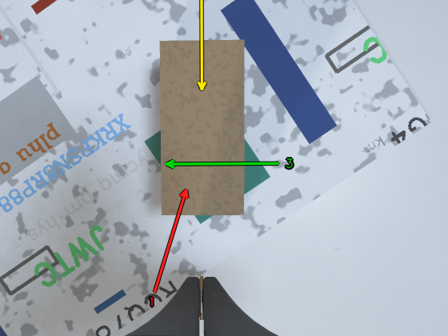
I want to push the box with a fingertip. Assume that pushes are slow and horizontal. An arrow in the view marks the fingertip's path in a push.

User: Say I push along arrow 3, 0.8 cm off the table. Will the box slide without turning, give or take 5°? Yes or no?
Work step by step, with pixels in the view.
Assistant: The push goes from [278, 163] to [166, 164].
In the view, it goes mostly left.
The center of mass is at [202, 133].
The push's line passes below the center of mass.
Pushing left, below the center of mass, turns it clockwise.
Answer: No
